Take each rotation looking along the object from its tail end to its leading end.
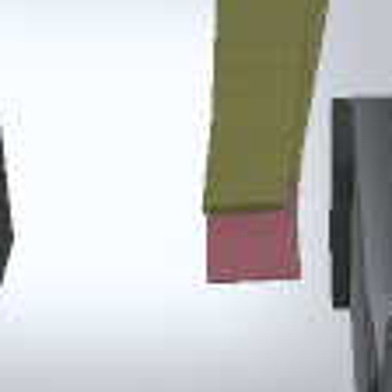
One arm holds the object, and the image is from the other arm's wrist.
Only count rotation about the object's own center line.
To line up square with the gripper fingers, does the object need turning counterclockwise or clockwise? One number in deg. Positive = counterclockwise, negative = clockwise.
-10.4

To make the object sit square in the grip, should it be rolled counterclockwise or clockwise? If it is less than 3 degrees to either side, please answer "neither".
Clockwise
